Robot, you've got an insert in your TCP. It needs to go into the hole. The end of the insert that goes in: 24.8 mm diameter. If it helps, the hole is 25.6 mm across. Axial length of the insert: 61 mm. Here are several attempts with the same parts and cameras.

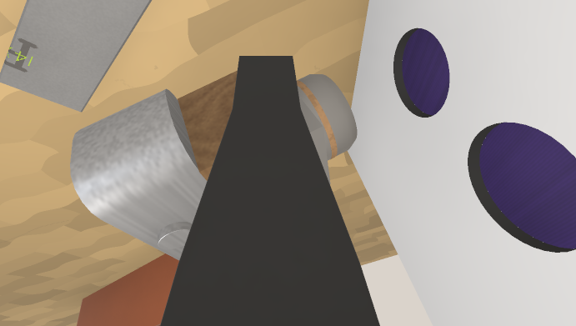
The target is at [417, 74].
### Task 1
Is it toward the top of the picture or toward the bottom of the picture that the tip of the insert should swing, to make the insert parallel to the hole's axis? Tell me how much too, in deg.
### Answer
14° down

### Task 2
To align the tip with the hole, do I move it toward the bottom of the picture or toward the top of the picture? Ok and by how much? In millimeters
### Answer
4.7 mm up

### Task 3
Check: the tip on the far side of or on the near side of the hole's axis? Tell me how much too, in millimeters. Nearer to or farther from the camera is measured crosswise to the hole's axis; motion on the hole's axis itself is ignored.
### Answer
2.5 mm to the far side

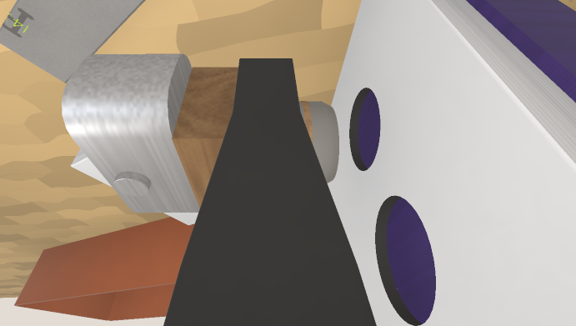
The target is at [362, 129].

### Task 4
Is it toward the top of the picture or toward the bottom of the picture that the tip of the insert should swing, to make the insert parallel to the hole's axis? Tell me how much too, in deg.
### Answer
2° down

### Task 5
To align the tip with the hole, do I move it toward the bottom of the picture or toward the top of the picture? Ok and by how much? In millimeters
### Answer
4.5 mm up

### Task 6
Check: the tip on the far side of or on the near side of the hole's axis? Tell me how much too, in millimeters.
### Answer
3.6 mm to the near side

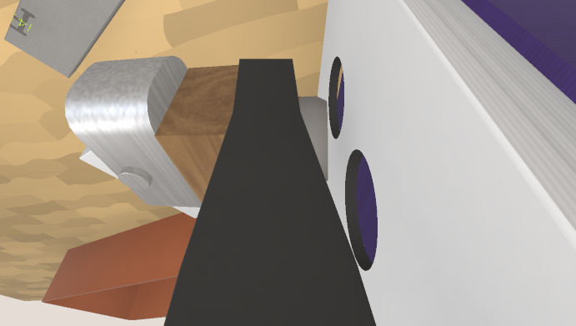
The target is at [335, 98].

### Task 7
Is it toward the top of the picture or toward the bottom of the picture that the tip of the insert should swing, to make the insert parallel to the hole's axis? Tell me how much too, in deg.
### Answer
1° down

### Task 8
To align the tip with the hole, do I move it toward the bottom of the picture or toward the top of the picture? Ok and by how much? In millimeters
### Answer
12.4 mm up

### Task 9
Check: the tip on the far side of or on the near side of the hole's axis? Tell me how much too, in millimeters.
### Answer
10.8 mm to the near side

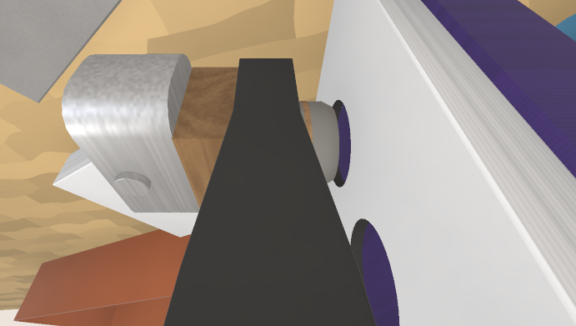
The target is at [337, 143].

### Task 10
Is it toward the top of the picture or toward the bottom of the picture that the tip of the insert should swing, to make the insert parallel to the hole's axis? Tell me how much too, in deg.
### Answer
0°

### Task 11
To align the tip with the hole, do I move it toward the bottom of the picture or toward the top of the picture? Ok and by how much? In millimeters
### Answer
0.0 mm

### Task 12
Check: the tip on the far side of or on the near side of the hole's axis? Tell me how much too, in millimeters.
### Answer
0.0 mm

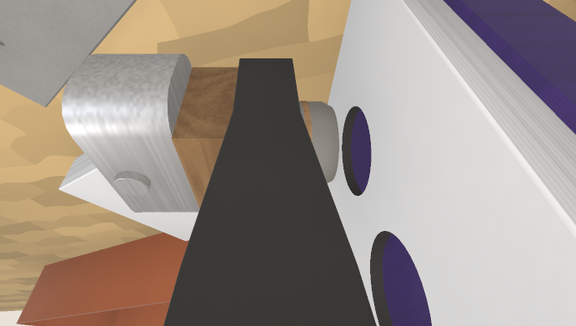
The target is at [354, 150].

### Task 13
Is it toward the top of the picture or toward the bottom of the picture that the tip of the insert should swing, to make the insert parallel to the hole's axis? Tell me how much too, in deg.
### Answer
0°

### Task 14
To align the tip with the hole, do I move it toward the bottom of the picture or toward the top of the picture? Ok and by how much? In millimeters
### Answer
2.1 mm down

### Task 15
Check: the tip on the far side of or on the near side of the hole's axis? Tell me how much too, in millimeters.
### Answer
1.8 mm to the far side

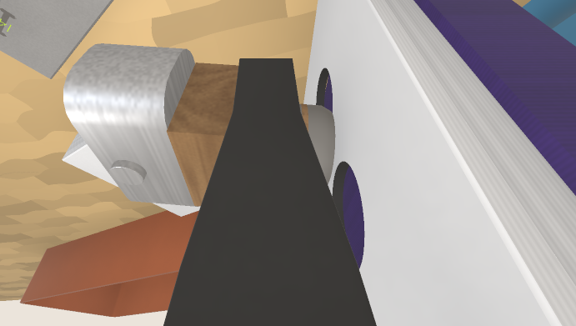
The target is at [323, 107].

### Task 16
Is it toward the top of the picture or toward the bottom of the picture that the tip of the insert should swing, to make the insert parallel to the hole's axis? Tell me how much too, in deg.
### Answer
4° up

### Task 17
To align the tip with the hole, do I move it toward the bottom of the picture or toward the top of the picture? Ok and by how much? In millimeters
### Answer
12.7 mm up

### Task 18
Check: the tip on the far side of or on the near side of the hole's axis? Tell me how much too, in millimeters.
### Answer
10.2 mm to the near side

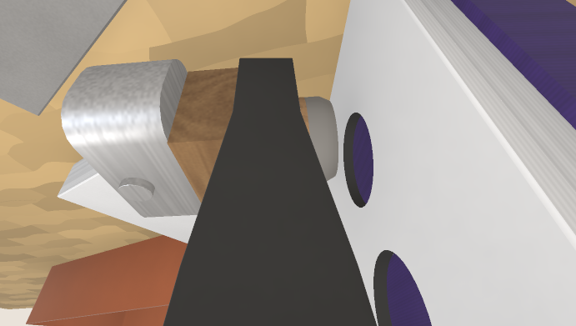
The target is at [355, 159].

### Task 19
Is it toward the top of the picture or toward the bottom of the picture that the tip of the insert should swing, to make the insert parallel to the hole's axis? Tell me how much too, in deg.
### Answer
2° down

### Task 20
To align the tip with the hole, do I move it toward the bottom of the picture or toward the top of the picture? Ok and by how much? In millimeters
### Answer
5.9 mm down

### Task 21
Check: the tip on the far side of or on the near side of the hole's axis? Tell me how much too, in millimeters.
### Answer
4.2 mm to the far side

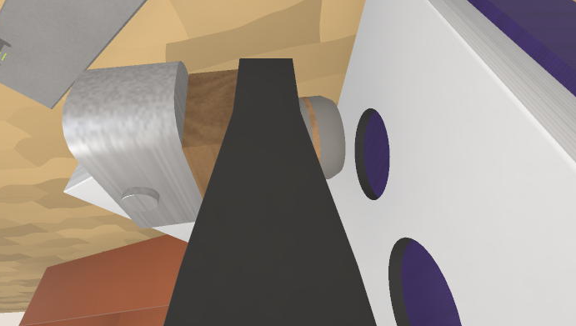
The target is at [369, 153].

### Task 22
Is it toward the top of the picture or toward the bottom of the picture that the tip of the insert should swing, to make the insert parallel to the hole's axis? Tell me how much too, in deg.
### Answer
6° down

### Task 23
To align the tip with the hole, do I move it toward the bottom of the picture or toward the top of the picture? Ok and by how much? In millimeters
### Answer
5.1 mm down

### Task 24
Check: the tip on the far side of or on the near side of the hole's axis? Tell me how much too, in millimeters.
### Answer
4.5 mm to the far side
